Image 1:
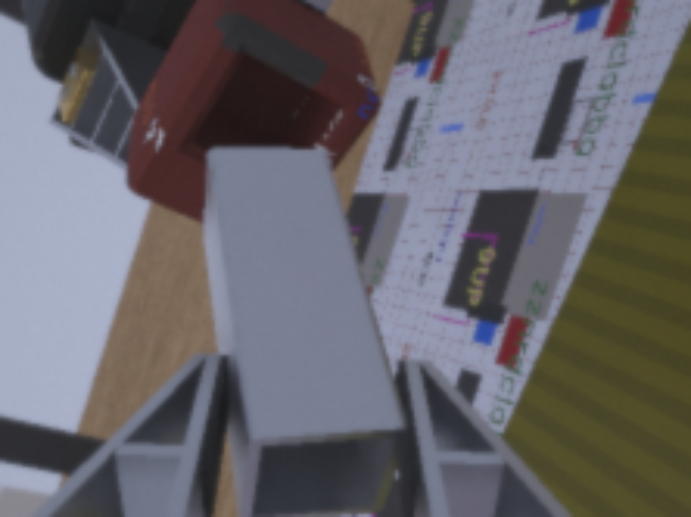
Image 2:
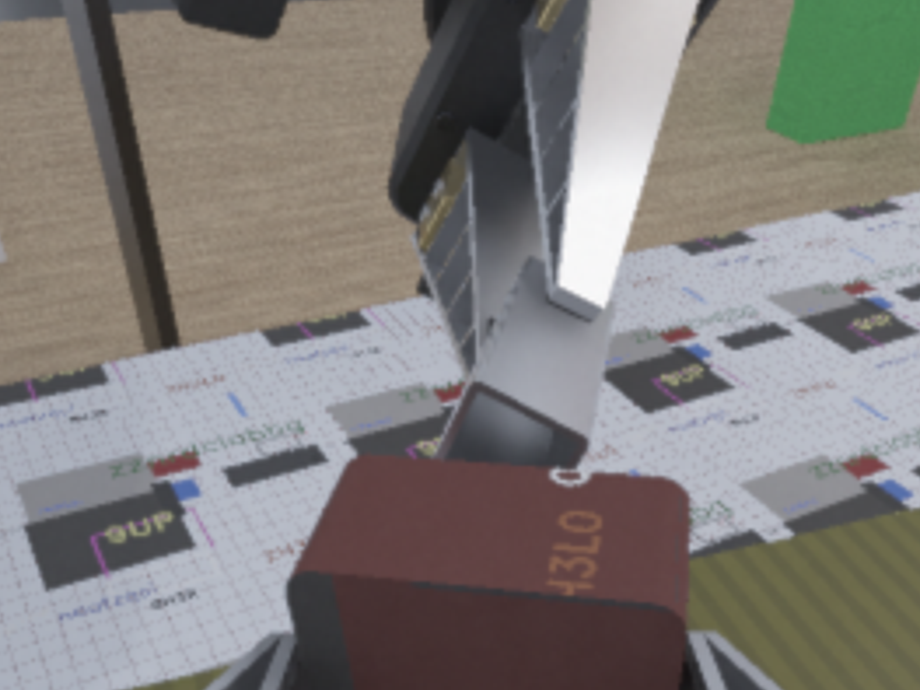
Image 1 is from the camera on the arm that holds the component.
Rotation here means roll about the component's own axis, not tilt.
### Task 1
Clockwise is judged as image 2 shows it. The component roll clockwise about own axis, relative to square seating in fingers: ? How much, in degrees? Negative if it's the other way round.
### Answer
-7

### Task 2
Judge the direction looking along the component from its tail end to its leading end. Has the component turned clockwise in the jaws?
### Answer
yes

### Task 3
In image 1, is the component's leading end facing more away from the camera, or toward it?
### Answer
away
